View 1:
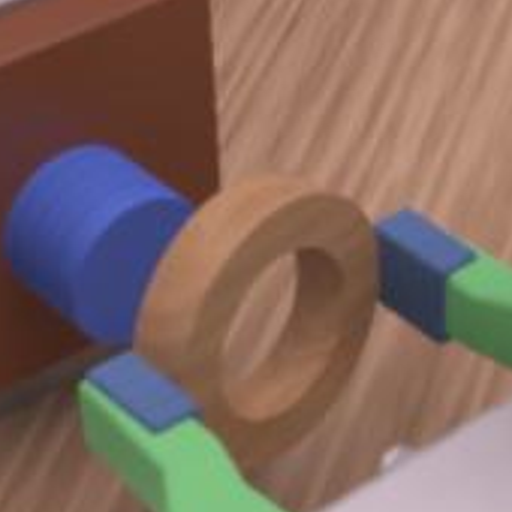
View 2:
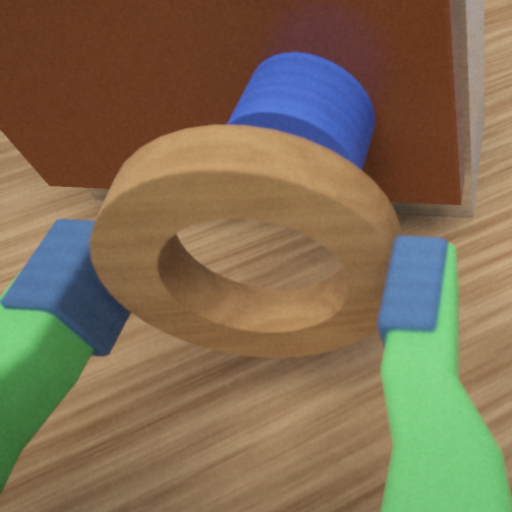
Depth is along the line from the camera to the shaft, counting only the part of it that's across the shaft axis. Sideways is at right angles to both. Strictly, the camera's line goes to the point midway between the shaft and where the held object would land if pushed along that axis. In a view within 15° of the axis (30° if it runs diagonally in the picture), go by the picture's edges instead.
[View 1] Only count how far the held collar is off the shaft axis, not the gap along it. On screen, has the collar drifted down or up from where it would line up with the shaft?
Up
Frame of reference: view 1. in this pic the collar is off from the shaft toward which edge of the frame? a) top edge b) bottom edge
a
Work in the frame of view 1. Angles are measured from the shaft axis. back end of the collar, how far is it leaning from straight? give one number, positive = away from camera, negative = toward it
+3.6°
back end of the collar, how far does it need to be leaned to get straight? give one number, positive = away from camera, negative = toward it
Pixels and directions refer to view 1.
-3.6°
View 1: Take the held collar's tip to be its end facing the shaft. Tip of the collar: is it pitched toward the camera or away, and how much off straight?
Toward, 3.6°
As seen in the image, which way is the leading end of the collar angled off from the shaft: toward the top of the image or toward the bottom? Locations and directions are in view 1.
bottom
